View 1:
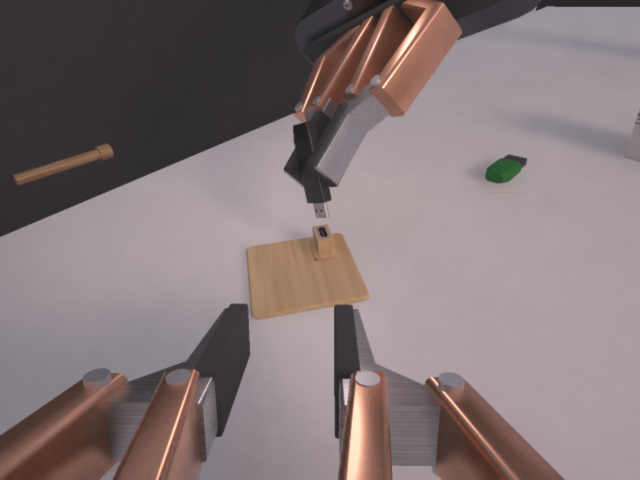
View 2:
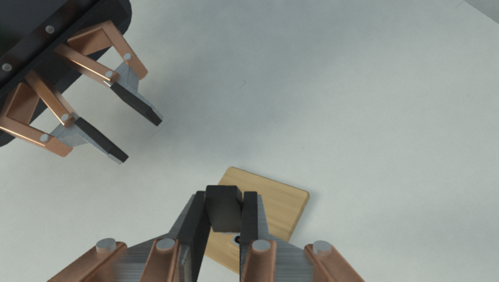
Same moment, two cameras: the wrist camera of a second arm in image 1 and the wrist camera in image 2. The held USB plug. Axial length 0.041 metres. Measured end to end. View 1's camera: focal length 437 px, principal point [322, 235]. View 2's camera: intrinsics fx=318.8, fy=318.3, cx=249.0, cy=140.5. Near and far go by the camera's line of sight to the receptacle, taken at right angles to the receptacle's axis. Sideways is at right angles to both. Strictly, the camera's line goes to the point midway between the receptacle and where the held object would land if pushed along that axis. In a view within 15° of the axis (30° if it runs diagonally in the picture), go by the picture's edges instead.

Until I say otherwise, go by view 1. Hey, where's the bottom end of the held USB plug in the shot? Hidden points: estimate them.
[322, 217]

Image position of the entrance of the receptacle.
[322, 232]

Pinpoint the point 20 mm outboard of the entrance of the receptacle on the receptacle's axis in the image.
[320, 192]

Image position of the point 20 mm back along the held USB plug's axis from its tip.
[313, 172]

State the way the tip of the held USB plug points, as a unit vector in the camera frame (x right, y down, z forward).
[0.21, 0.96, 0.21]

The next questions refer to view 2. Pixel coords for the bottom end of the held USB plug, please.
[229, 231]

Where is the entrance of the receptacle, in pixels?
[243, 241]

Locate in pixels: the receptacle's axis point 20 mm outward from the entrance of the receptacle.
[223, 223]

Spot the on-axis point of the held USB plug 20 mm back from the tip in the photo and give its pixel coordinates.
[226, 214]

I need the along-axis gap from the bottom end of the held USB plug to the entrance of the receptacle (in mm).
9

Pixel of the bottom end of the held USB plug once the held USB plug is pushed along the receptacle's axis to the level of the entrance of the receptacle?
[238, 239]

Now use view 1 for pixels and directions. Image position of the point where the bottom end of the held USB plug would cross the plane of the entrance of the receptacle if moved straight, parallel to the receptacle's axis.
[323, 235]

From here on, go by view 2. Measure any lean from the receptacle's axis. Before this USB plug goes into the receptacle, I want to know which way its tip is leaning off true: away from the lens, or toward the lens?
Away from the lens

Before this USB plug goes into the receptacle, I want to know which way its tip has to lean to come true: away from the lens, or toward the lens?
Toward the lens

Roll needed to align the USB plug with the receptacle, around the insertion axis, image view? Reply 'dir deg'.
cw 29

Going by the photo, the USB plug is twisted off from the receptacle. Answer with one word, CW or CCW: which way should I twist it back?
CW

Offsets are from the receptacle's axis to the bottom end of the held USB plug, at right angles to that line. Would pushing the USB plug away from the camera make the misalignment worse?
Yes

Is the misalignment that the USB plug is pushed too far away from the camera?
Yes

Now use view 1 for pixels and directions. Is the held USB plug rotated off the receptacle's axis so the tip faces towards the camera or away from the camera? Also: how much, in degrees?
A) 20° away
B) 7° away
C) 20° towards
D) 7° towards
C
